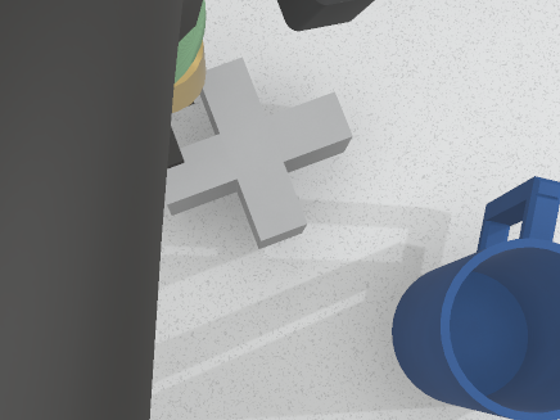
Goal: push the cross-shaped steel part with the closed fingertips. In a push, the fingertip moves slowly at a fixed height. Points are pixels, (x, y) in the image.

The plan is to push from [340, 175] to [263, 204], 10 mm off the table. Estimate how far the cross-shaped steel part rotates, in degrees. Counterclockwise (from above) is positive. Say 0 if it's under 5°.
-18

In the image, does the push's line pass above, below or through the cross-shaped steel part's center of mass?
Below it

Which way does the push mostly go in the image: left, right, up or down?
left
